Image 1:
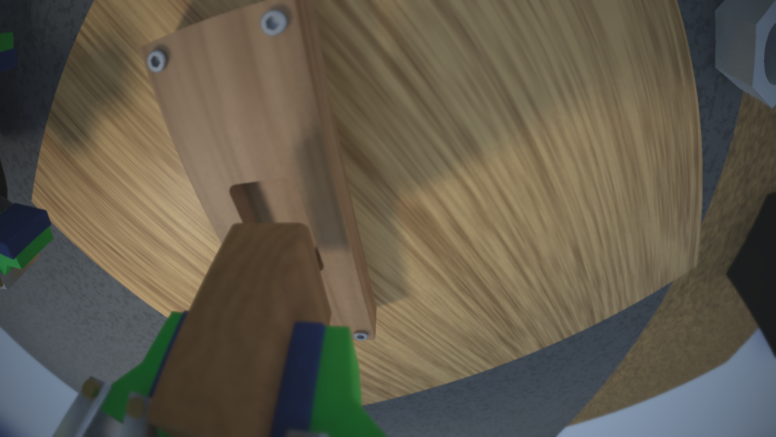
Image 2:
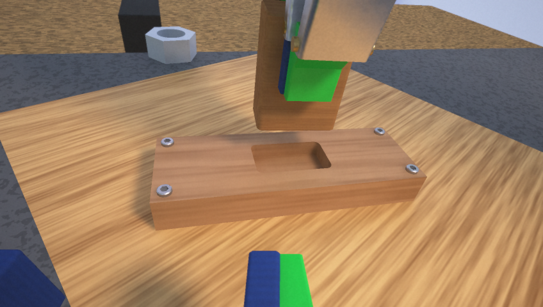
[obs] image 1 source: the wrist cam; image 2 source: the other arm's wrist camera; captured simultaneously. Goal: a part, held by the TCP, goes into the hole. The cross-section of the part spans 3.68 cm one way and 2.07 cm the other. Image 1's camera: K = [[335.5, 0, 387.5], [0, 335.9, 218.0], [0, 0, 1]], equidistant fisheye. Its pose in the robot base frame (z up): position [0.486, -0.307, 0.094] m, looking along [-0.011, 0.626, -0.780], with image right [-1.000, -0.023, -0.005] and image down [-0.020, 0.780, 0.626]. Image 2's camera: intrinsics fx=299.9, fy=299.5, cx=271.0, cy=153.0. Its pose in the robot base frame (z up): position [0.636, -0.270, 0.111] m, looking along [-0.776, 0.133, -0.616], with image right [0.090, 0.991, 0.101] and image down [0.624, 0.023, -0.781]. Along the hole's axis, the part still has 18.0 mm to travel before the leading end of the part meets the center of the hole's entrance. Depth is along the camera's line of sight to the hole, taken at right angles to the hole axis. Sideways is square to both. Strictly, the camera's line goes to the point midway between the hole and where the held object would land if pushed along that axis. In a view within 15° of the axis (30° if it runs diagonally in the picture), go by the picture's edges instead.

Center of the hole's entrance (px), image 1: (278, 232)
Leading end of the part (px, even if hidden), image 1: (285, 274)
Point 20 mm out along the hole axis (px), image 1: (261, 280)
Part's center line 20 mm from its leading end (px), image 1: (266, 337)
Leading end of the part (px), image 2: (292, 118)
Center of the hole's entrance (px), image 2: (290, 156)
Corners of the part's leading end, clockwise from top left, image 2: (253, 107), (321, 108), (332, 130), (258, 130)
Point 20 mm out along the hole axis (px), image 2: (296, 122)
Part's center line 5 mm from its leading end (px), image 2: (293, 110)
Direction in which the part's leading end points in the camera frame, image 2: [-0.11, 0.76, 0.64]
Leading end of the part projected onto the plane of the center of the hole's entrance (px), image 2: (287, 148)
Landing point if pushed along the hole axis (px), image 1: (298, 230)
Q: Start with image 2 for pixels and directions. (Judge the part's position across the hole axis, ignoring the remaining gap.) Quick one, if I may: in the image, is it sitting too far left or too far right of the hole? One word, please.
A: left
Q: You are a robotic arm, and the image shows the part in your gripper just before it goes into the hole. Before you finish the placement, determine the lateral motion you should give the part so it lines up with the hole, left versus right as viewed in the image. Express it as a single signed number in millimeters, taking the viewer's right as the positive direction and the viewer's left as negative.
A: +2 mm
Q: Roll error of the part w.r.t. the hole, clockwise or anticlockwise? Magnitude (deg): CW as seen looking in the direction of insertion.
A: 4 degrees clockwise
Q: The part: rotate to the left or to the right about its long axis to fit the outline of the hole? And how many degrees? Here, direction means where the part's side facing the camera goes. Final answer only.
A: 4 degrees right
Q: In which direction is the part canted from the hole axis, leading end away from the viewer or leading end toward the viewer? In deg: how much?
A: 1 degree away
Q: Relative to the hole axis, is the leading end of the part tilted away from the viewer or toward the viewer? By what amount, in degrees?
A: 1 degree away
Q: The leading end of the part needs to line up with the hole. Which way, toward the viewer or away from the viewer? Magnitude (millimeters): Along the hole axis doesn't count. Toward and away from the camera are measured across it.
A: 6 mm toward
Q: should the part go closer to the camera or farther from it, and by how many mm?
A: closer to the camera, 6 mm
